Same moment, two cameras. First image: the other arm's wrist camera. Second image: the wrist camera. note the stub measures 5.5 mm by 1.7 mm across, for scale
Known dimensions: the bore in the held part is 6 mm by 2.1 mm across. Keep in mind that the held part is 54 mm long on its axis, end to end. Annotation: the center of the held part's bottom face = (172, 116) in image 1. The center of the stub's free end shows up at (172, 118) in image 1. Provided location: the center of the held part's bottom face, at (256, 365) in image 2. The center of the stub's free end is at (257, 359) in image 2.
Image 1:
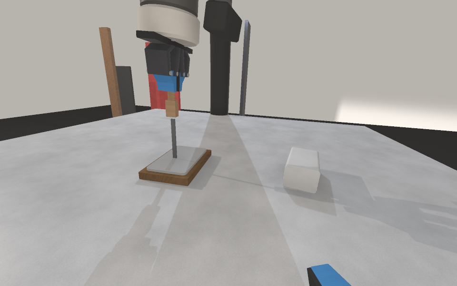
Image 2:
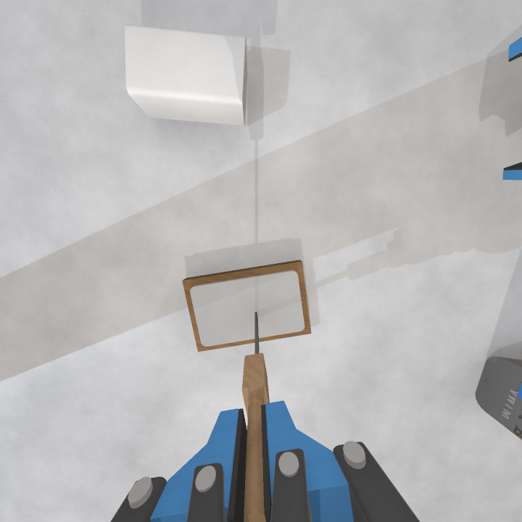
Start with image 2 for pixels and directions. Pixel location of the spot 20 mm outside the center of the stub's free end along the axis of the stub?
(258, 390)
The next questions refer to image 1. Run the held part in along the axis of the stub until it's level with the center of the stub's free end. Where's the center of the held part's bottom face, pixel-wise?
(172, 118)
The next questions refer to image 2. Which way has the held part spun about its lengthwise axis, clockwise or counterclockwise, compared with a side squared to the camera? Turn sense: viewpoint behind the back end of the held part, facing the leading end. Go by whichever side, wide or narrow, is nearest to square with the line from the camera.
counterclockwise
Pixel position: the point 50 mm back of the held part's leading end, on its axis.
(257, 502)
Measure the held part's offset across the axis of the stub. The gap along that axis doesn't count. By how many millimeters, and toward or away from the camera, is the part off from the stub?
1.2 mm away from the camera.
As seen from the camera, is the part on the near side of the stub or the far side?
far
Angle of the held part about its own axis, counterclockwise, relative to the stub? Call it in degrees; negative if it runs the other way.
0.6
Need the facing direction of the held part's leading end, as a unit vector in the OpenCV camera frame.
[-0.03, -0.13, 0.99]
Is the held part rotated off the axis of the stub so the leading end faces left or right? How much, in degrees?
right, 0.1°
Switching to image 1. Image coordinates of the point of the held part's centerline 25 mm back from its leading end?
(171, 96)
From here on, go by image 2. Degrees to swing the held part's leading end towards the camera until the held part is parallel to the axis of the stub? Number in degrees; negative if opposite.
0.5
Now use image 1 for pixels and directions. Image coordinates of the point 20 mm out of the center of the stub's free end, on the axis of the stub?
(172, 103)
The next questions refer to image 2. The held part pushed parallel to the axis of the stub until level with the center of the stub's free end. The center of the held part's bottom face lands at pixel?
(255, 361)
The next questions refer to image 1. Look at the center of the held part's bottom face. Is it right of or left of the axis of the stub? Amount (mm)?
left, 0.5 mm
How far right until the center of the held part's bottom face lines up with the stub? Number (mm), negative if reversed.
0.5
